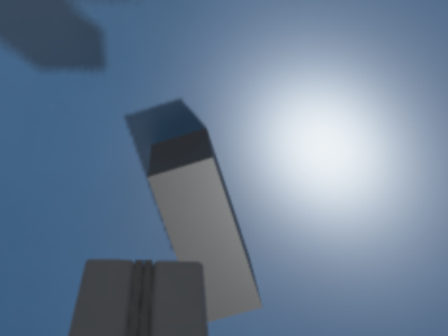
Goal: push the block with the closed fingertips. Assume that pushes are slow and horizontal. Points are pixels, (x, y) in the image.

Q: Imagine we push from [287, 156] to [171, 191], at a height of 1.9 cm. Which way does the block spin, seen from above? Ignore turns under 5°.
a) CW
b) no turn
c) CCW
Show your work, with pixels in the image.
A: In the image, it goes mostly left.
The center of mass is at [204, 221]. Projected to the push's height, it's at [205, 230].
The push's line passes above the center of mass.
Pushing left, above the center of mass, turns it counterclockwise.
Answer: c
